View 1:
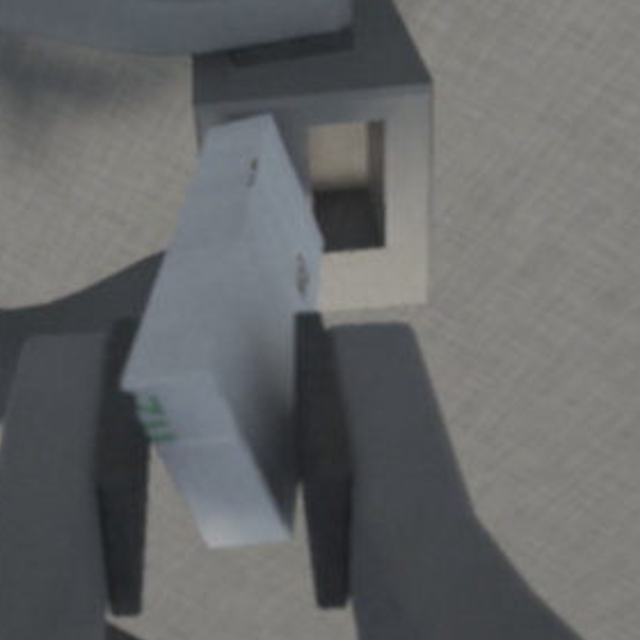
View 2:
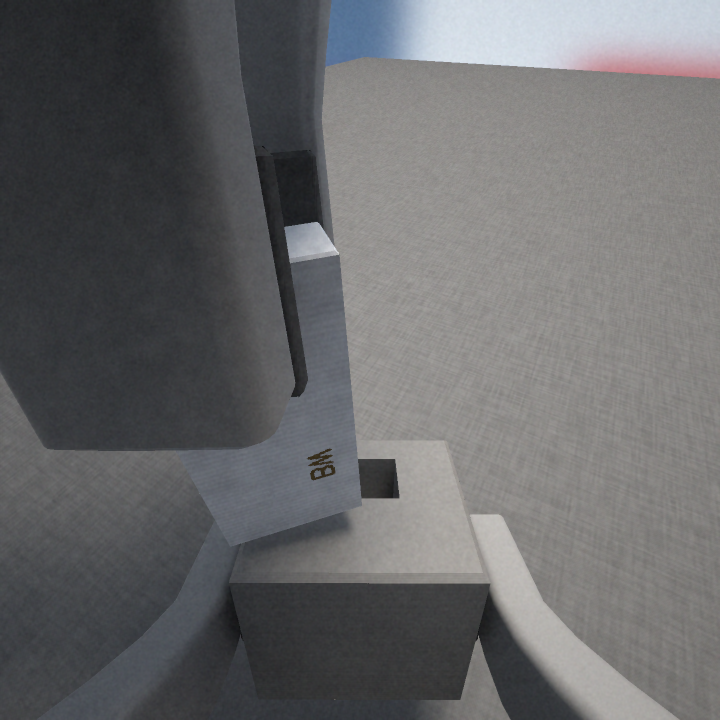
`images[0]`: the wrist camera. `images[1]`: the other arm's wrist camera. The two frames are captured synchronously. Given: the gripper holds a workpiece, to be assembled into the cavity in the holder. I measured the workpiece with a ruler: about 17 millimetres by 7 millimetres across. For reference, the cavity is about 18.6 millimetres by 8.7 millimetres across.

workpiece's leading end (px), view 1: (267, 184)
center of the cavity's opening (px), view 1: (348, 189)
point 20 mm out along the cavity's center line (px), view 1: (383, 319)
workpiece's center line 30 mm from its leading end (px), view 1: (220, 406)
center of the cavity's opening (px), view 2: (340, 477)
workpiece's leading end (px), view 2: (294, 502)
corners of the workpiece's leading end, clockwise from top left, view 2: (228, 498), (347, 464), (362, 506), (230, 547)
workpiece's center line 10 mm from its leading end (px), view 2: (280, 457)
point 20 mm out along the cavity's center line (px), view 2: (336, 369)
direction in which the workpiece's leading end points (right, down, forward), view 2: [0.05, 0.77, 0.63]
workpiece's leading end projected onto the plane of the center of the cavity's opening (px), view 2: (296, 527)
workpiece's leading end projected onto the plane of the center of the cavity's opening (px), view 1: (263, 158)
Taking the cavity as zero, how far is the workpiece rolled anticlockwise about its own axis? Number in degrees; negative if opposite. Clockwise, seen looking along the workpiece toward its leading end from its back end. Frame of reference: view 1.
17
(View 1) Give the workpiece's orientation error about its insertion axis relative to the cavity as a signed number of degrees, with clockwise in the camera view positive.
-17°
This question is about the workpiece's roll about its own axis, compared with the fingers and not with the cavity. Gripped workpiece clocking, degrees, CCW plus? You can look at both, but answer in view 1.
+20°
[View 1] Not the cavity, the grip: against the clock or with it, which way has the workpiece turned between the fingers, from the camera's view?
against
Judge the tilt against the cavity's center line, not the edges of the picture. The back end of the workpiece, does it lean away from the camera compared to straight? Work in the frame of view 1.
No
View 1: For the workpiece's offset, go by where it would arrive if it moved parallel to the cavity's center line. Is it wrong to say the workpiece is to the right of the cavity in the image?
Yes
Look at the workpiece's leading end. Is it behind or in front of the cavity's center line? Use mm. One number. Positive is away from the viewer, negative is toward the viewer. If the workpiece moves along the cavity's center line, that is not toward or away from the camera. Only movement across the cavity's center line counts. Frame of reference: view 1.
-7
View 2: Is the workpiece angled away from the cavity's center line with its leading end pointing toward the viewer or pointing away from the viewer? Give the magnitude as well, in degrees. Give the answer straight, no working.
away, 11 deg
